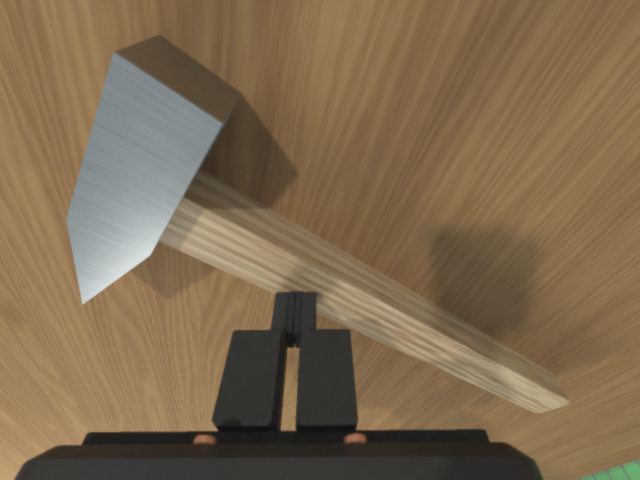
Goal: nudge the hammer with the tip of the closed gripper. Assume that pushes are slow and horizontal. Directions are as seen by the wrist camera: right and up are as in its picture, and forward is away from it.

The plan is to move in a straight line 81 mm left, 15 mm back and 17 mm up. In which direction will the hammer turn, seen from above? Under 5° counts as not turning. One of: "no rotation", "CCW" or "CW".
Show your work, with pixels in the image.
The push goes from (296, 298) to (50, 255).
In the image, it goes mostly left.
The center of mass is at (202, 214). Projected to the push's height, it's at (196, 227).
The push's line passes below the center of mass.
Pushing left, below the center of mass, turns it clockwise.
Answer: CW
